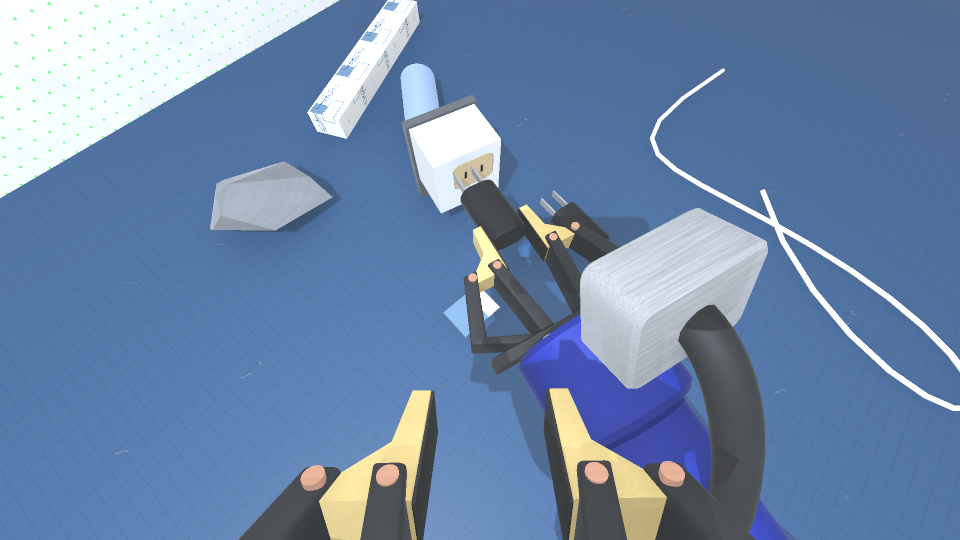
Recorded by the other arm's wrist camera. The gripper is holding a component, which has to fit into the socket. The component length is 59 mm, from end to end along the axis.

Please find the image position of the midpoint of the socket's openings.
(473, 171)
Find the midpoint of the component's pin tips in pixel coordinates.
(463, 173)
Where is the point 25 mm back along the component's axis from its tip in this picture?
(481, 199)
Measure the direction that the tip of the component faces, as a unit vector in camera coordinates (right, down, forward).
[-0.48, -0.76, 0.45]
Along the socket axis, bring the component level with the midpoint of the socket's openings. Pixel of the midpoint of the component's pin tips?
(459, 166)
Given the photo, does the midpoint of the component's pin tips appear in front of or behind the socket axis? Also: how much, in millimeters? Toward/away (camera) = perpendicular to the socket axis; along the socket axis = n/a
14.3 mm in front
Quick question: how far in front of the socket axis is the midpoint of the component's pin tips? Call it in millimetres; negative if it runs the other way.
14.3
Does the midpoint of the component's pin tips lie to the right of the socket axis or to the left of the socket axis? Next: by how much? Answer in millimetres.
6.2 mm left
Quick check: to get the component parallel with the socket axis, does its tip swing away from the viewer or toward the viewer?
toward
